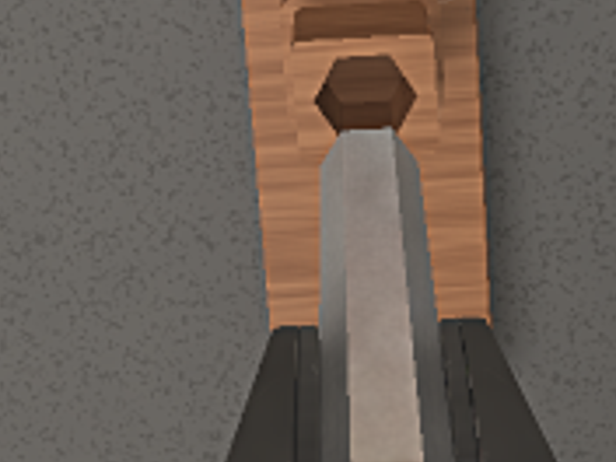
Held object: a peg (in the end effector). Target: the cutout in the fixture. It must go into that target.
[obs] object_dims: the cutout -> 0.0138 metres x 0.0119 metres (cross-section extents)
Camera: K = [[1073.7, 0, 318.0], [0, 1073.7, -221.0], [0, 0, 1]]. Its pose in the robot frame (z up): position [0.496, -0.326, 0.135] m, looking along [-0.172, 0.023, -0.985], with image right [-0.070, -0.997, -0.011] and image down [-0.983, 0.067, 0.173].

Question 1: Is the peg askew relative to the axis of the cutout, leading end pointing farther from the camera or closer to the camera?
Closer

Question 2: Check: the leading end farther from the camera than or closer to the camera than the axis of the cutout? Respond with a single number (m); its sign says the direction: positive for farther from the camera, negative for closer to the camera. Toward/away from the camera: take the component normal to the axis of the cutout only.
0.0020

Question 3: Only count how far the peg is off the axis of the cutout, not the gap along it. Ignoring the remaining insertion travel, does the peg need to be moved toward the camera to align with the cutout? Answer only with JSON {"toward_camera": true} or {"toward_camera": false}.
{"toward_camera": true}

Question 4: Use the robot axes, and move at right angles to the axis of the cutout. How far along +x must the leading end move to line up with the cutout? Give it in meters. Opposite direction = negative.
0.0020

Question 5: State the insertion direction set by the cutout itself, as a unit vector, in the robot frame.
[0.00, 0.00, -1.00]
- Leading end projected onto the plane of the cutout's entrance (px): x=365, y=112
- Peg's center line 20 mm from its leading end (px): x=376, y=291
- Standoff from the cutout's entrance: 0.0122 m
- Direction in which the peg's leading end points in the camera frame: [0.00, -0.34, 0.94]

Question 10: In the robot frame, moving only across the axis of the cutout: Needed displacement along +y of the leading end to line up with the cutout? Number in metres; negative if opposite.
-0.0002

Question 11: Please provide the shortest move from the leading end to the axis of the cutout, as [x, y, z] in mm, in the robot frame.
[2.0, -0.2, 0.0]
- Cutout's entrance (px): x=365, y=98
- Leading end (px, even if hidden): x=368, y=160
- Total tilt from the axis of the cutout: 10°
